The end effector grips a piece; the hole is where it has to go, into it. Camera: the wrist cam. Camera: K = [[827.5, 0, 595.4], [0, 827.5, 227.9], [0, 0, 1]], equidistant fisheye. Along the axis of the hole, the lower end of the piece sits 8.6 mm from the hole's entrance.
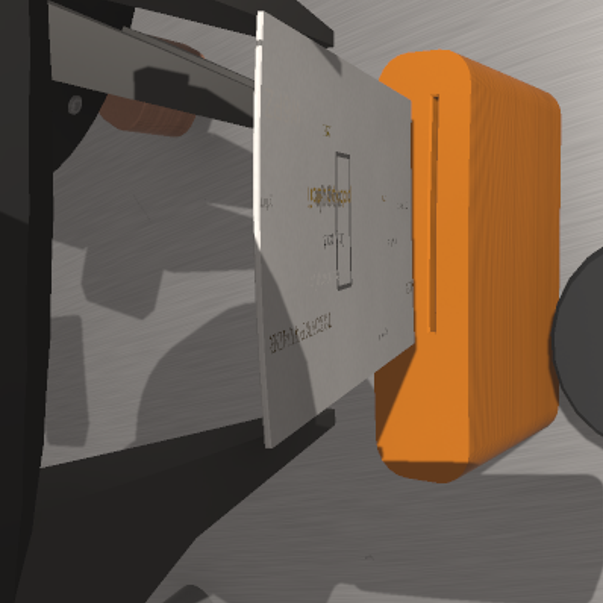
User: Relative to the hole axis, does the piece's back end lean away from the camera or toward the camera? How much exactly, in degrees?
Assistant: Toward, 18°
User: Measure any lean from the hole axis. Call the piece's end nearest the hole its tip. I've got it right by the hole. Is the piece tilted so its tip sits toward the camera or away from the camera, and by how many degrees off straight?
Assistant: Tip away from the camera, 18°
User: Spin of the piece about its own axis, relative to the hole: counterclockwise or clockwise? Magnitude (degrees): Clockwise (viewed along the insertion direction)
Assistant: Counterclockwise, 1°
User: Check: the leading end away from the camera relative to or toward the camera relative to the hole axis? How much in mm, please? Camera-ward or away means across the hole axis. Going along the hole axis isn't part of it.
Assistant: Away, 0.8 mm
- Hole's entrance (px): [431, 214]
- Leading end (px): [409, 222]
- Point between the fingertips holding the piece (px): [319, 227]
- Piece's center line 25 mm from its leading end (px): [381, 223]
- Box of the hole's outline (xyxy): [428, 100, 437, 328]
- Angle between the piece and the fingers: 19°
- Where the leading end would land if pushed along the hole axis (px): [428, 222]
